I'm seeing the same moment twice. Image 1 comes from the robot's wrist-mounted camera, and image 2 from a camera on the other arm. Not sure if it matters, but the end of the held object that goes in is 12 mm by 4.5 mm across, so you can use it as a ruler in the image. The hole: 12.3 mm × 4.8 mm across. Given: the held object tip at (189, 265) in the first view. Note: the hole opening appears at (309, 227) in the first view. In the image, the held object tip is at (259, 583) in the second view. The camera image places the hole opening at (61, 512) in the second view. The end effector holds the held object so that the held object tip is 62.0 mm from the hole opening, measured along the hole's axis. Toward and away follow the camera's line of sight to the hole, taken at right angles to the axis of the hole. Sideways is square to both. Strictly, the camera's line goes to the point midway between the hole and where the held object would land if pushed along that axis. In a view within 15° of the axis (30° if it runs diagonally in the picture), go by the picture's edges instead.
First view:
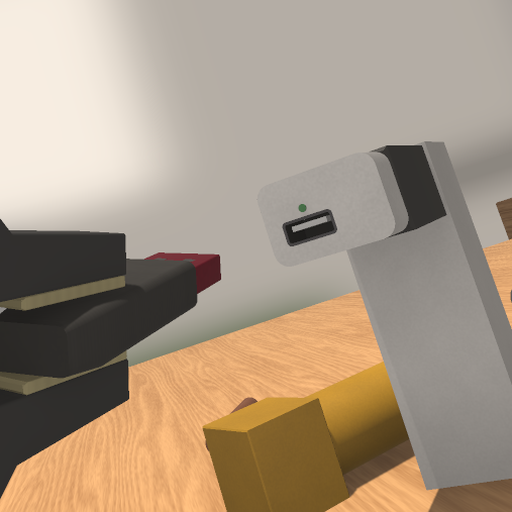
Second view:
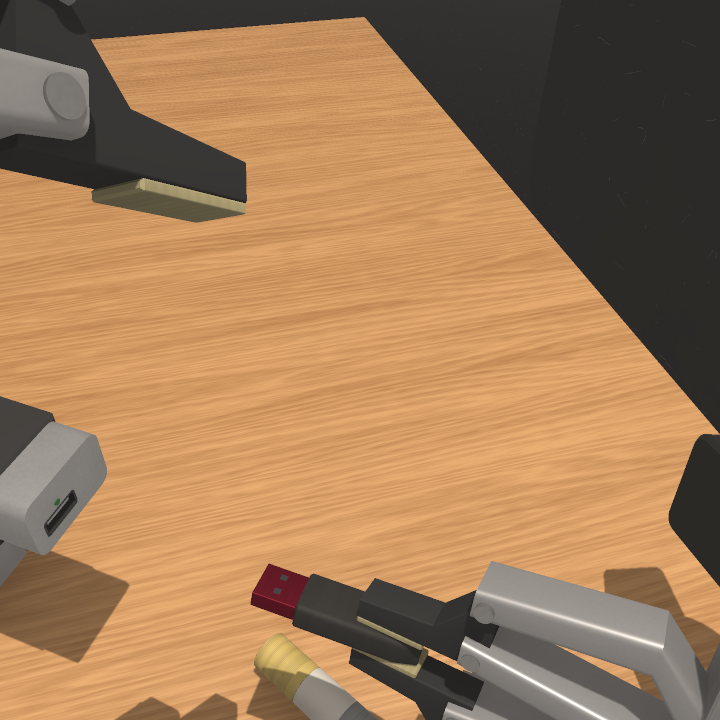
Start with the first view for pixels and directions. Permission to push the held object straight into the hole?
No. Tilt the held object's tail end 5° toward the top of the picture and 3° away from the viewer, pivoting on its tip. Roll it 18° anticlockwise, as seen from its tail end. Shift the held object 0.6 mm toward the top of the picture and 0.6 mm away from the viewer. Then guide it straight in.
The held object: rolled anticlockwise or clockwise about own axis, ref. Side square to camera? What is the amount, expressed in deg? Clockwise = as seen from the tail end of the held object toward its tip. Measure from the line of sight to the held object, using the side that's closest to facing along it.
26° clockwise
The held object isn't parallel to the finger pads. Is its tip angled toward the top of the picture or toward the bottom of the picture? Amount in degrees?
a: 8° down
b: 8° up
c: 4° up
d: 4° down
c
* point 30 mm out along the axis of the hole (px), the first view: (260, 242)
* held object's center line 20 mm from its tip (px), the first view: (132, 295)
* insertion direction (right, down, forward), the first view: [0.45, 0.00, 0.89]
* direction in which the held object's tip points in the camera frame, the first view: [0.38, -0.07, 0.92]
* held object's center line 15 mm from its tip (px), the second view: (312, 602)
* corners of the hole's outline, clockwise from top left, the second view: (72, 491), (76, 501), (49, 534), (45, 524)
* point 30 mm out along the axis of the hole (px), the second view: (152, 545)
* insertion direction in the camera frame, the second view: [-0.94, -0.25, 0.25]
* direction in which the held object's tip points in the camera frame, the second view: [-0.95, -0.28, 0.16]
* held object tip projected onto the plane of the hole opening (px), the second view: (62, 512)
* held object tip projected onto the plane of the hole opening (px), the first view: (312, 229)
